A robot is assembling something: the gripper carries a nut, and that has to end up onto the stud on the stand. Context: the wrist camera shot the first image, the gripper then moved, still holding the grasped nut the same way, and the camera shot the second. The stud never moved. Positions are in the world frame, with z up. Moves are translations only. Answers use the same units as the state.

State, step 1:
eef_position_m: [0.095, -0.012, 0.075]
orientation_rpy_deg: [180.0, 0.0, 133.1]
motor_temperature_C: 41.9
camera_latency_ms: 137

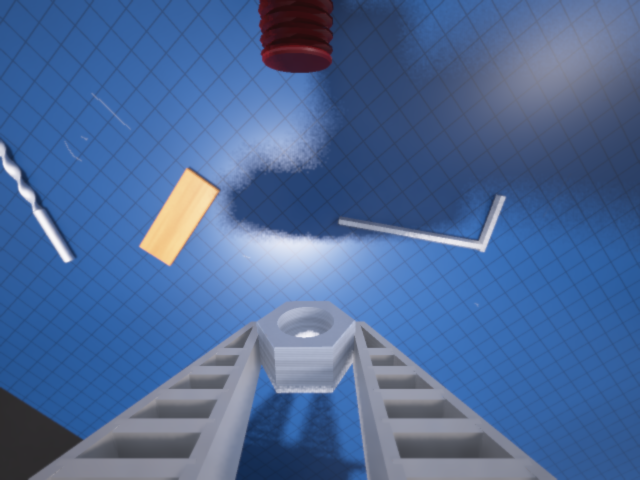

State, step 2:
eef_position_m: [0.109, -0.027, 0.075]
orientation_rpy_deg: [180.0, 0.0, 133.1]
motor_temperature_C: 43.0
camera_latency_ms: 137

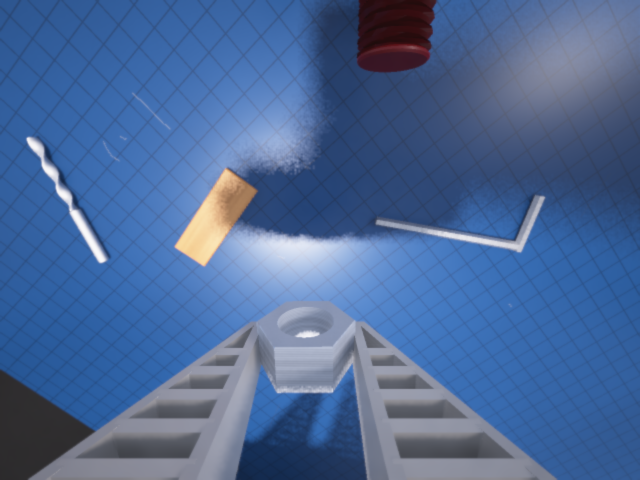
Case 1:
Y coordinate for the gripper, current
-0.027 m
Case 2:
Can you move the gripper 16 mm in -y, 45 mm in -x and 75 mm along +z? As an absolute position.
[0.064, -0.043, 0.150]
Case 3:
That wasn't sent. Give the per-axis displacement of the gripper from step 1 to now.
[0.014, -0.015, 0.000]
